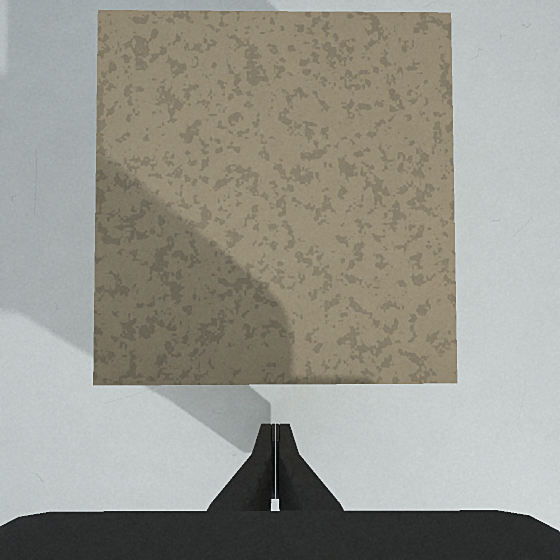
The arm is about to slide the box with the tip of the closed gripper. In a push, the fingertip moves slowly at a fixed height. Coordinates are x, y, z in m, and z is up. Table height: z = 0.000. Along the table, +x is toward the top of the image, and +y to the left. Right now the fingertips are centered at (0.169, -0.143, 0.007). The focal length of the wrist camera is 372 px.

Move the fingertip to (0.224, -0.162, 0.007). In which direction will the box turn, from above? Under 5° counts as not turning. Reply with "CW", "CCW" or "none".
CCW

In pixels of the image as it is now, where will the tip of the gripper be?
(324, 306)

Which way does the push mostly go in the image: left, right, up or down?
up

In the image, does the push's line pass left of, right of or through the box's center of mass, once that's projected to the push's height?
Right of it
